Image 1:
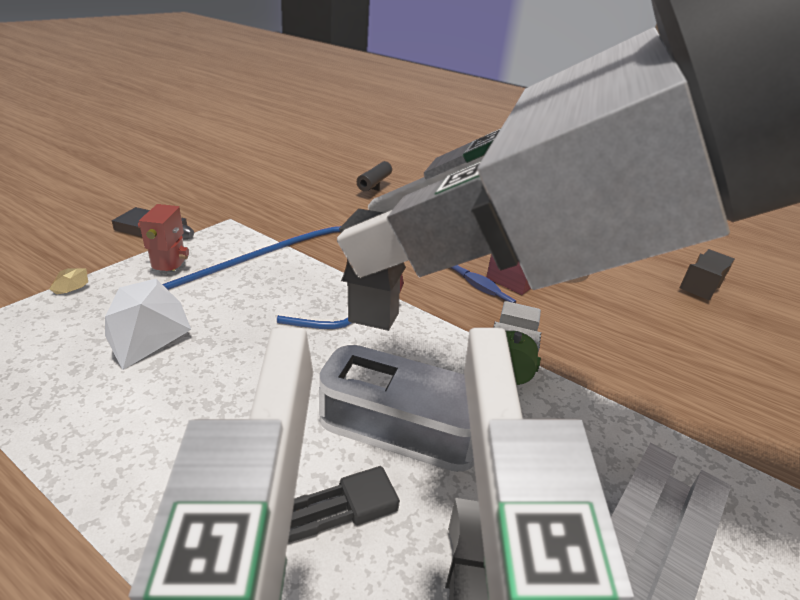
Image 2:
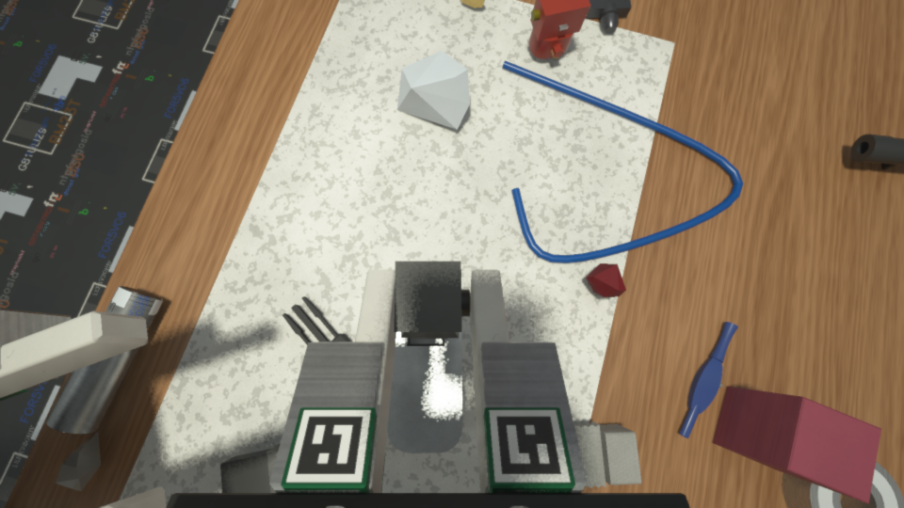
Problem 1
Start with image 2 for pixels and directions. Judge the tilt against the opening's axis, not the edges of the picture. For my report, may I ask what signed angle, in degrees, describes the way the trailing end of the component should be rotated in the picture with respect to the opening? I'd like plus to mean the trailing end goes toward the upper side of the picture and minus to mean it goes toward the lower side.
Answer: -3.1°
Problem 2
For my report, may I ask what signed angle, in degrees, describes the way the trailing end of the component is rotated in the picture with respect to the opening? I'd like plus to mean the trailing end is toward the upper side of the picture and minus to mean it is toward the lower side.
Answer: +3.1°
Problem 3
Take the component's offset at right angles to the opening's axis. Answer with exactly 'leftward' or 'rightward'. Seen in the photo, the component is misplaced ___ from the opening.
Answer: rightward
